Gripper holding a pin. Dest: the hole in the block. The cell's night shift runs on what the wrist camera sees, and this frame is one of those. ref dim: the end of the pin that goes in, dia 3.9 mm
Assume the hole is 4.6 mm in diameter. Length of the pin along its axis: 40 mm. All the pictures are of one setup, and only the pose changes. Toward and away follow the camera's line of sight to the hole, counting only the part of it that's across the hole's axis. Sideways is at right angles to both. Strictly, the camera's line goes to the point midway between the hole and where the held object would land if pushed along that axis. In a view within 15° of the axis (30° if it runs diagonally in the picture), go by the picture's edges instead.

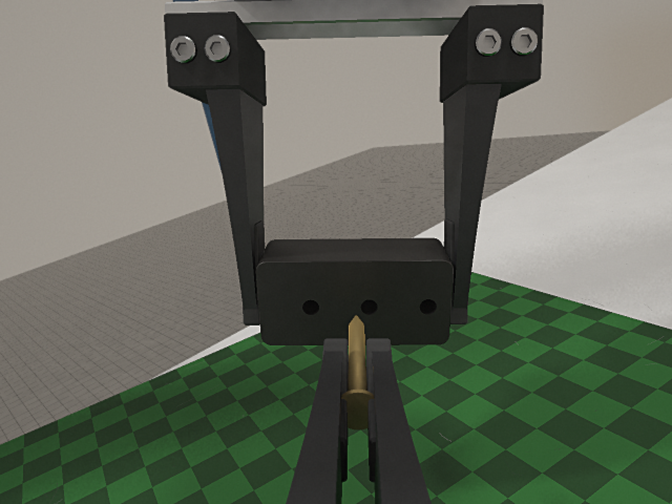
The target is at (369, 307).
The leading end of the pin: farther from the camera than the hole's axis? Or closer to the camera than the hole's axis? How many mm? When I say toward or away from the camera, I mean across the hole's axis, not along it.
0.9 mm closer
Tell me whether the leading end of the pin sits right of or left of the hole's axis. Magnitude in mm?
3.5 mm left
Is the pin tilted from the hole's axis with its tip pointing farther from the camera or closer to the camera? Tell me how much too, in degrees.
0°
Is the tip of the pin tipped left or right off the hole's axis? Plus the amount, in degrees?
0°
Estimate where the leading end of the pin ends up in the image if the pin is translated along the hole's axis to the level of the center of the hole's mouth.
(356, 304)
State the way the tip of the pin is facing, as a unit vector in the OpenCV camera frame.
[0.03, -0.34, 0.94]

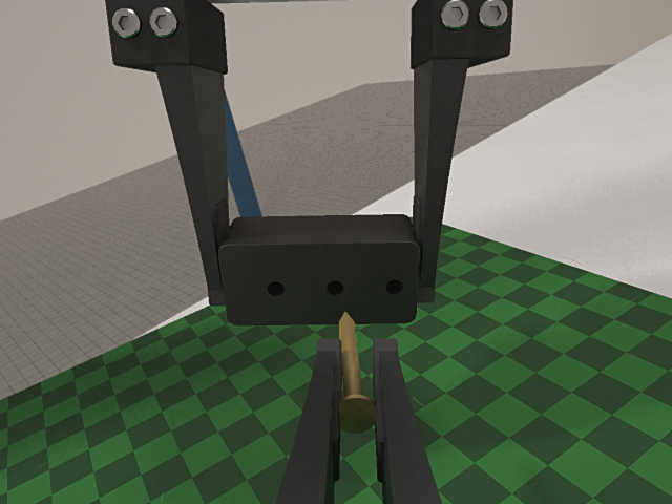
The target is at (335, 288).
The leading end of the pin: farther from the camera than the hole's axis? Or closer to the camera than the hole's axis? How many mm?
3.0 mm farther
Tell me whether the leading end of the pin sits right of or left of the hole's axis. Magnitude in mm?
2.8 mm right
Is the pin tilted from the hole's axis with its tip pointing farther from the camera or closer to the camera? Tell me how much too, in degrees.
4° farther
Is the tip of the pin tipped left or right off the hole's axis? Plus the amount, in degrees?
3° left
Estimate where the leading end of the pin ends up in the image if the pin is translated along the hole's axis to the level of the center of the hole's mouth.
(345, 297)
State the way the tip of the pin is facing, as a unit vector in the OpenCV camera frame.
[-0.03, -0.39, 0.92]

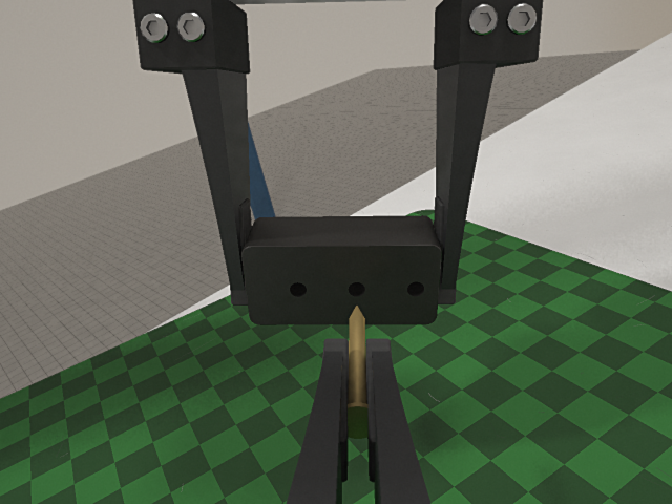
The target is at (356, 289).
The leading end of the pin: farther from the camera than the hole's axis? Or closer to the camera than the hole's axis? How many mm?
0.0 mm
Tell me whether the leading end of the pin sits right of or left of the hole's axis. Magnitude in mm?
0.0 mm
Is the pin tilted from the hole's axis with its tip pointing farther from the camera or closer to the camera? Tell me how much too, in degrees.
0°
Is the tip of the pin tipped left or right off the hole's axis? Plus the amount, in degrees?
0°
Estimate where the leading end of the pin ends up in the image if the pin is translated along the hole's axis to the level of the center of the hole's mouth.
(356, 289)
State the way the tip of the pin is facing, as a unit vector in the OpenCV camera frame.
[0.03, -0.47, 0.88]

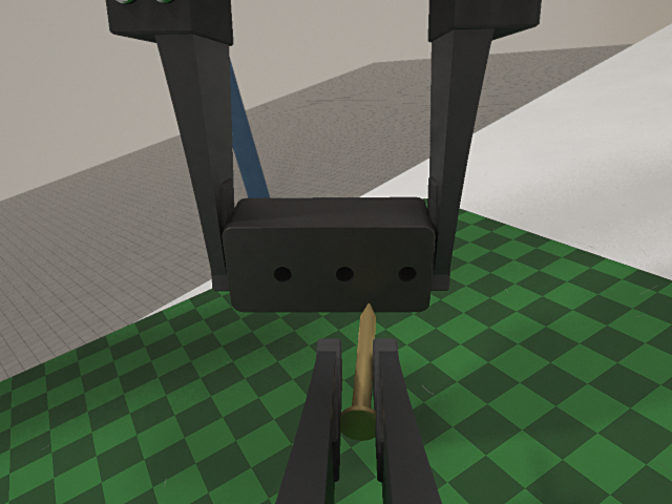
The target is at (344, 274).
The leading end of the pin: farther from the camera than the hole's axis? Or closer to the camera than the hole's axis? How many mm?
7.1 mm farther
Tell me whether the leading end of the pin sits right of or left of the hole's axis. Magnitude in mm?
6.1 mm right
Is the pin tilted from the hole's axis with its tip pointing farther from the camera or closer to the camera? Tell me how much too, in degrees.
2° closer
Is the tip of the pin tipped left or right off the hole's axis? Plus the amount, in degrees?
4° right
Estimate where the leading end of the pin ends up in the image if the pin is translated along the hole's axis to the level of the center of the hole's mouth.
(368, 297)
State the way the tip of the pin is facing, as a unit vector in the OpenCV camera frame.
[0.10, -0.51, 0.86]

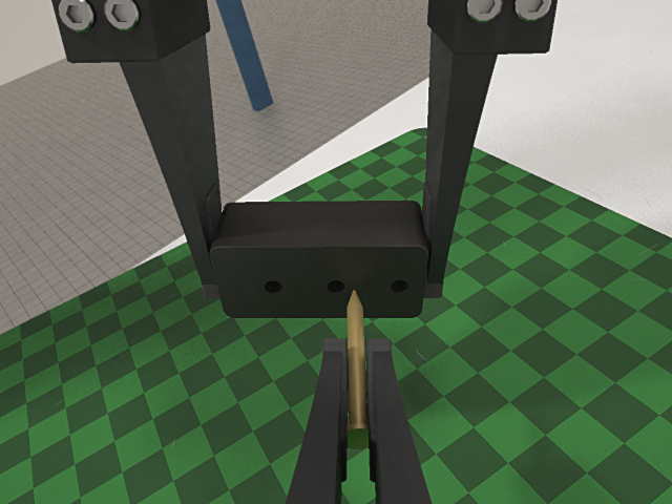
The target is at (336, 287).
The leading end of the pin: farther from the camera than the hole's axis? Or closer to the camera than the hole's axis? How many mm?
0.5 mm farther
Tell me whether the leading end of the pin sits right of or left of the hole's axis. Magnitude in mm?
4.5 mm right
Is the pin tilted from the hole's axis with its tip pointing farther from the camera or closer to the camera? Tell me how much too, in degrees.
2° closer
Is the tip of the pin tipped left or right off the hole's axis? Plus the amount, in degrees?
2° left
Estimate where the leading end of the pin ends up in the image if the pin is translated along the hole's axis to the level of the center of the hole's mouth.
(354, 288)
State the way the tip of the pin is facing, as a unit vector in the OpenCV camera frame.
[0.00, -0.69, 0.73]

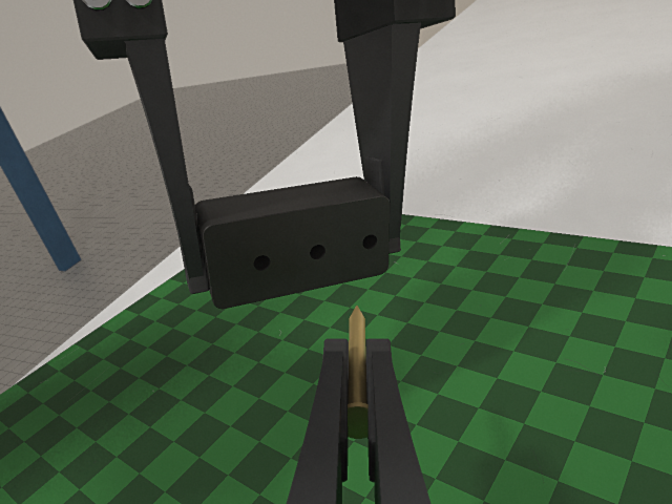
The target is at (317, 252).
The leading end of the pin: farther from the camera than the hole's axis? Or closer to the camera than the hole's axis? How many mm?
8.2 mm farther
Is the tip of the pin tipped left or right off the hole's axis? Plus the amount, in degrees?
20° right
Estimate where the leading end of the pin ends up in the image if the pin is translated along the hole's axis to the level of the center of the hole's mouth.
(330, 272)
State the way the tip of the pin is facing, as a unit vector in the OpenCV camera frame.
[0.03, -0.47, 0.88]

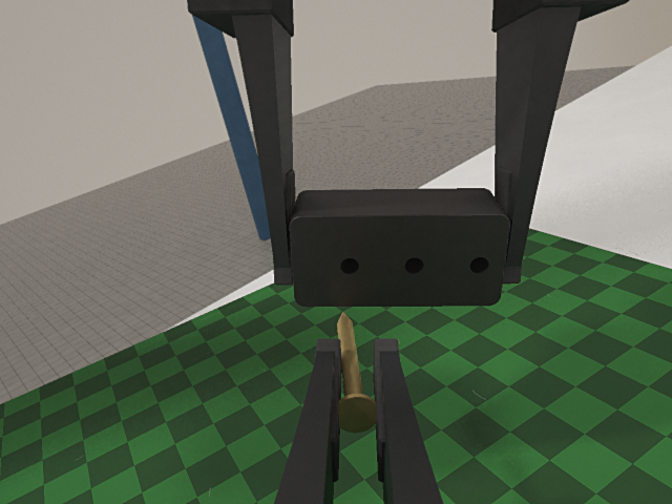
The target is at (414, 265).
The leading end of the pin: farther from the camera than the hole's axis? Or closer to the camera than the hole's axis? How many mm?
12.2 mm farther
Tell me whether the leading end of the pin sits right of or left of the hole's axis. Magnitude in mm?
18.7 mm left
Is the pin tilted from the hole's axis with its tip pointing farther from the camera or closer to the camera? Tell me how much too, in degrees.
3° farther
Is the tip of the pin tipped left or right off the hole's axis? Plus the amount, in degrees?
5° left
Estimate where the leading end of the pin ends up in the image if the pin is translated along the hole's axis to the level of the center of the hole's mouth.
(343, 312)
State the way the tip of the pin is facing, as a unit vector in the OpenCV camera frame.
[-0.05, -0.38, 0.92]
